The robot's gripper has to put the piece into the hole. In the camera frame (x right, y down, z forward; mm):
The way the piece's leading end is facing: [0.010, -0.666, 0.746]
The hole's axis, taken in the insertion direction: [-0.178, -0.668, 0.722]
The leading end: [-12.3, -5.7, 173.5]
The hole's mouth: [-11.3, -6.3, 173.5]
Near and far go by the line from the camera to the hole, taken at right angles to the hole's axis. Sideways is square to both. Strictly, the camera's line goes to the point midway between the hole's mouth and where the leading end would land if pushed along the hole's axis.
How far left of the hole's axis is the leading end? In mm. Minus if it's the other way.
1.1
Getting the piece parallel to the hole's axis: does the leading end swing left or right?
left
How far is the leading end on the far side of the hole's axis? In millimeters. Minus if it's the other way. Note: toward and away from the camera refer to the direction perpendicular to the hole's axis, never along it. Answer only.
0.4
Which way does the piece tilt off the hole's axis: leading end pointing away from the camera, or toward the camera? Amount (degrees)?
away, 2 degrees
